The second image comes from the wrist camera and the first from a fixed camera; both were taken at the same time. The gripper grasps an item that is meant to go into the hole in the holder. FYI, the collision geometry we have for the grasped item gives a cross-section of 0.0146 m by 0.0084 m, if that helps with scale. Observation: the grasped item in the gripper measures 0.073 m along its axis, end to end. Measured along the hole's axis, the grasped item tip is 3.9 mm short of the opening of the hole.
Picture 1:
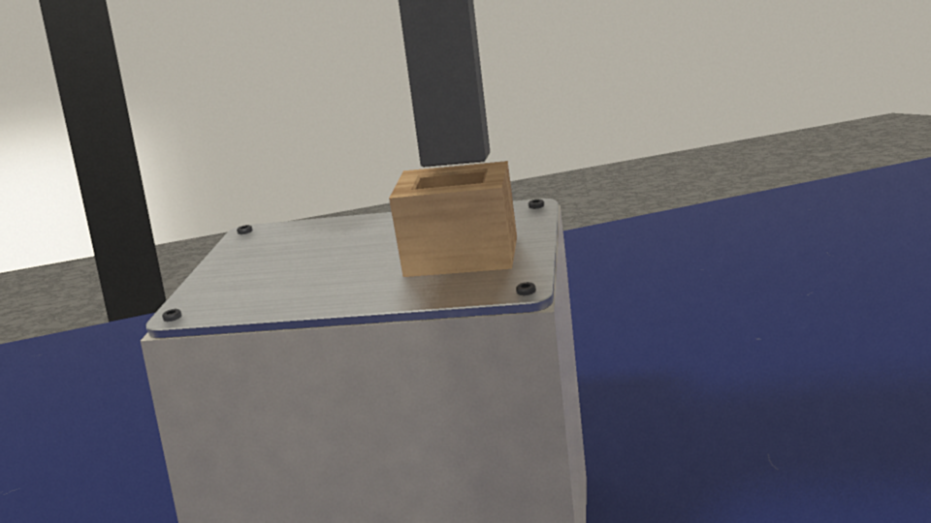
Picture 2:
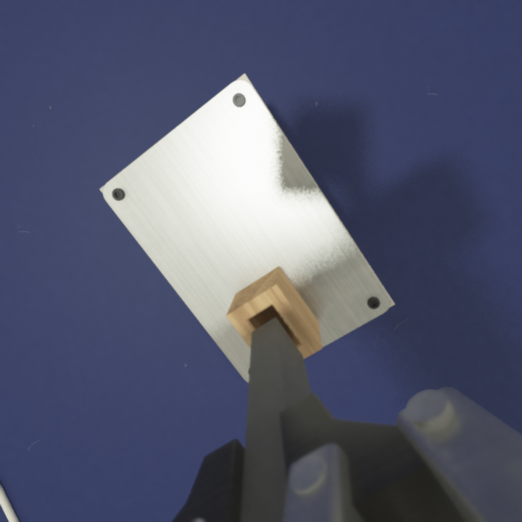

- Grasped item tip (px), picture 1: (456, 161)
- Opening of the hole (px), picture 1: (450, 178)
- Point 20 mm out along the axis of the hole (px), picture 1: (437, 91)
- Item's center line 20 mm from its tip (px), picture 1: (445, 70)
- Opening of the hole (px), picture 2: (274, 332)
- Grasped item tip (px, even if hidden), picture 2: (277, 343)
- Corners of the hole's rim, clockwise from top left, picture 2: (247, 320), (272, 305), (300, 344), (275, 358)
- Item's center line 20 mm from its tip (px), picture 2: (280, 378)
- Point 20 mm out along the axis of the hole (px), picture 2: (269, 367)
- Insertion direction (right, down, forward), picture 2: [0.09, -0.27, 0.96]
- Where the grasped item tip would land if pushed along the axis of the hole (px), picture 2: (277, 336)
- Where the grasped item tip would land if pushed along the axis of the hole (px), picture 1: (458, 177)
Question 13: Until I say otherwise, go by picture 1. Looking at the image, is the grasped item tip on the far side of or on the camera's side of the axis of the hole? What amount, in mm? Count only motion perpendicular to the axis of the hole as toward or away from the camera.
0.2 mm to the camera's side
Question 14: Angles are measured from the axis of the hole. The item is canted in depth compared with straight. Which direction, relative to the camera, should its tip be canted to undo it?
Away from the camera
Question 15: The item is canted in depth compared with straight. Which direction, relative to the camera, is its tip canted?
Toward the camera
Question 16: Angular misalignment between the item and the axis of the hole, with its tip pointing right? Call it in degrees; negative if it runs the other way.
-1
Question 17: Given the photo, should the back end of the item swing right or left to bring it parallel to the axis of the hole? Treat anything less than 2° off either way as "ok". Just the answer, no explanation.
ok
